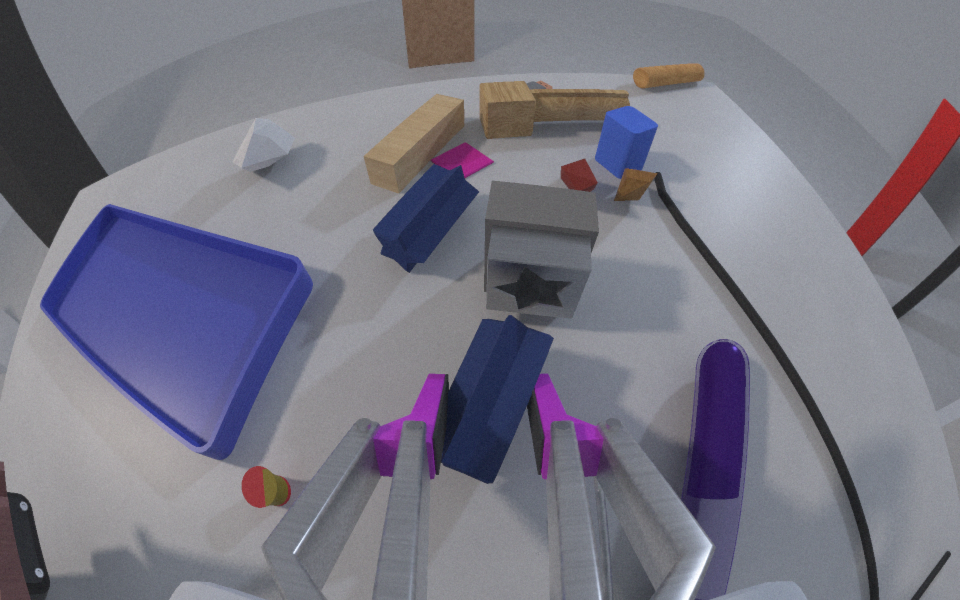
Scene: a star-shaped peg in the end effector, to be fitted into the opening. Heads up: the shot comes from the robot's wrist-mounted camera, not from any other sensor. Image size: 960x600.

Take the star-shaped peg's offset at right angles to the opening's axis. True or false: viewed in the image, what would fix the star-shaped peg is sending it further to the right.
True

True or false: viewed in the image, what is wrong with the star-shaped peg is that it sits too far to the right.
False

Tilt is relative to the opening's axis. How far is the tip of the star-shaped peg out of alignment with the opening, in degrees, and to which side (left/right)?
17 degrees, right

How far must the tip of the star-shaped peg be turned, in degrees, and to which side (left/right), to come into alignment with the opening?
17 degrees, left

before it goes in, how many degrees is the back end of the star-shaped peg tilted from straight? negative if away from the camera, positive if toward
-7°

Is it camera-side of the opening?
No.
